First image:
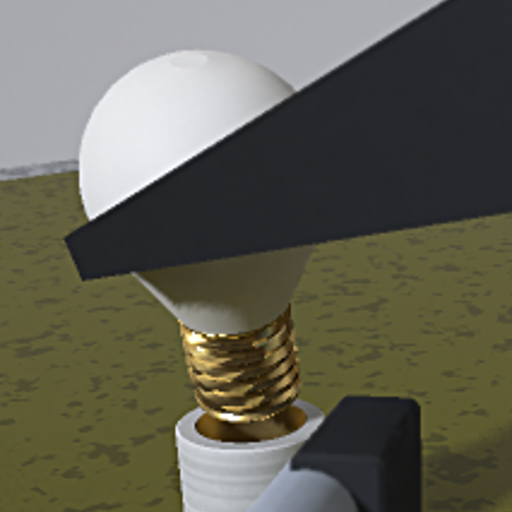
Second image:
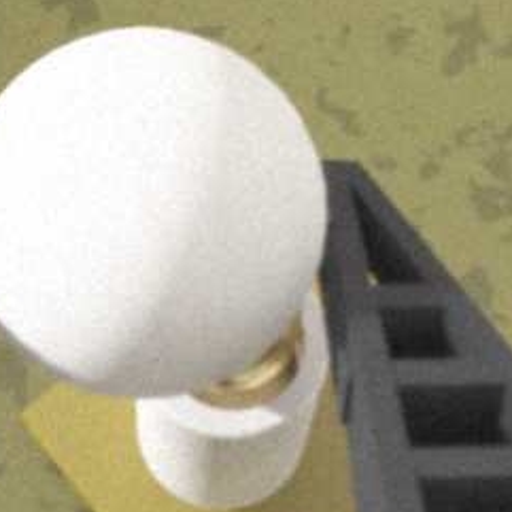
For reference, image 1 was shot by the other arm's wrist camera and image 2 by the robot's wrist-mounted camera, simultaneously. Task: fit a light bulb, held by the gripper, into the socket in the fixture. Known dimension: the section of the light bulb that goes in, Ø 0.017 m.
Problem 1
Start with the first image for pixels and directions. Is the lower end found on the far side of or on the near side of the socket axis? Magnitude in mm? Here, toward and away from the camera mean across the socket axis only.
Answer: Near side, 0.1 mm
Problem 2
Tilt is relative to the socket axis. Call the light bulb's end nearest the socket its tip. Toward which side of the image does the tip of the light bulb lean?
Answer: Right
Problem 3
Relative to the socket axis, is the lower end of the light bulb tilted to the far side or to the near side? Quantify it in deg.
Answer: Far side, 16°
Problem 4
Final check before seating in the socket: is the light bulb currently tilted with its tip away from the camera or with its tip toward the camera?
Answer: It is tilted with its tip 16° away from the camera.
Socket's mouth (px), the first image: (251, 421)
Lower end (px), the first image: (249, 391)
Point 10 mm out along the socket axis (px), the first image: (246, 362)
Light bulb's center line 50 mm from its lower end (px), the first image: (194, 92)
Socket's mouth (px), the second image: (232, 338)
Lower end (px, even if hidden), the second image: (234, 323)
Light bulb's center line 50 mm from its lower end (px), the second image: (102, 158)
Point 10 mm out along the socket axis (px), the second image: (236, 305)
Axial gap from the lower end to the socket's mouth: 5.1 mm
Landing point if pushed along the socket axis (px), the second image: (232, 339)
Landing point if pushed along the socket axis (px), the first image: (251, 421)
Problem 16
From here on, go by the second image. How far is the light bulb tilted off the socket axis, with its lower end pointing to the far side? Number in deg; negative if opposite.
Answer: +8
